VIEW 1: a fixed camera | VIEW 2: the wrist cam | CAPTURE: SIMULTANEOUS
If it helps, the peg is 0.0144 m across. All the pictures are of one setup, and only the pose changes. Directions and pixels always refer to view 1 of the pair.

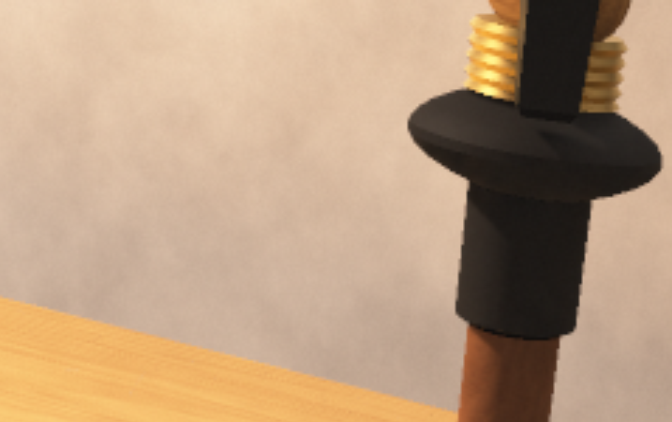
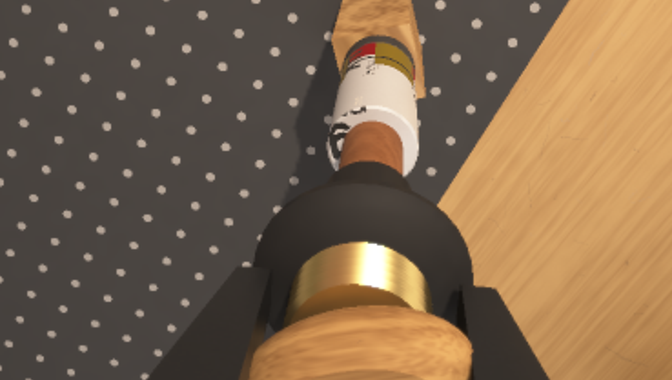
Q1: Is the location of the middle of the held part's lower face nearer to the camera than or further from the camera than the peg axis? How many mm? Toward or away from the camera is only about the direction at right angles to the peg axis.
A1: Nearer, 0.1 mm
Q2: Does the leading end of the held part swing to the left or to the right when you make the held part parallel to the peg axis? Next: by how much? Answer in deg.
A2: 0°

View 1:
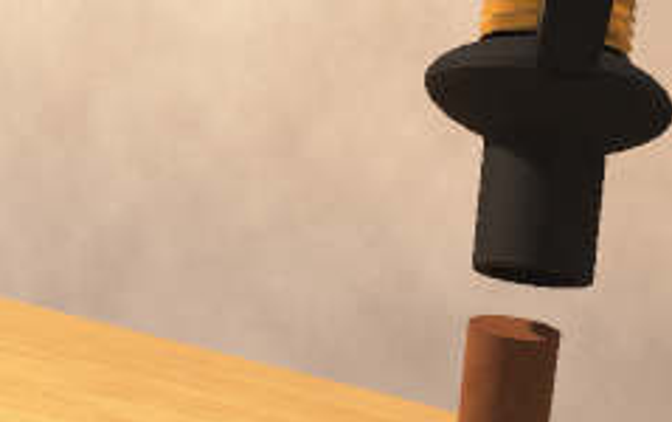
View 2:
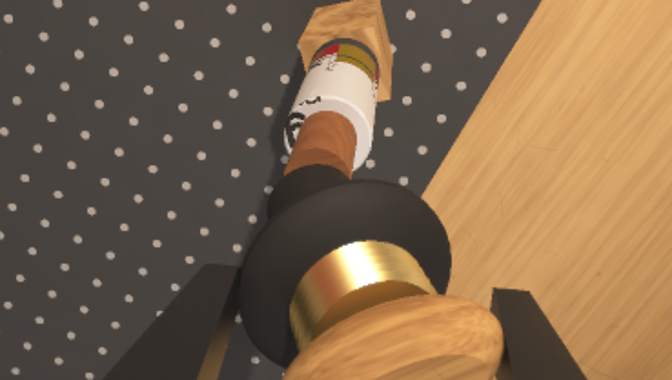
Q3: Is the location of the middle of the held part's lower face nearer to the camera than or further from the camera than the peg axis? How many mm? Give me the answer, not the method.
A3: Further, 0.1 mm
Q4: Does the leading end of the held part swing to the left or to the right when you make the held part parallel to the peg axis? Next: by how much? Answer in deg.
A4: Left, 1°
